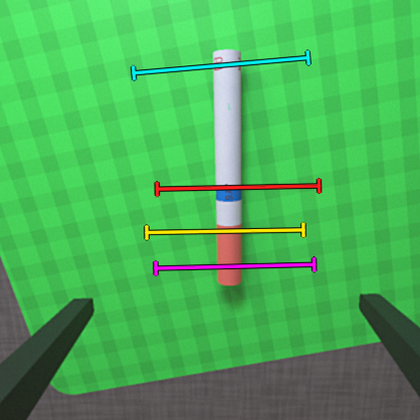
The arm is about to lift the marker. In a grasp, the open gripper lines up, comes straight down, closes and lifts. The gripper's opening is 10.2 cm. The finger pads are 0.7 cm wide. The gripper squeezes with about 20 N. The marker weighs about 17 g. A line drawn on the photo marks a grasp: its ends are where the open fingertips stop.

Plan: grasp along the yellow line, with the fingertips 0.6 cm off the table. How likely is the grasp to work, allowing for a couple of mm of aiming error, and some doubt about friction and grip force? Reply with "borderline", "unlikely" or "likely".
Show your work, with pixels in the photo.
Open fingertips: (146, 232) and (303, 229)
Way in: clear.
The fingers overlap it by 1.0 cm from their tips.
Width at the pads: 1.5 cm
Once gripped, the pads press on it head-on.
Weight: about 17 g
Center of mass: (228, 176), 3.6 cm horizontally from the middle of where it's gripped
The pads can hold that.
Answer: likely
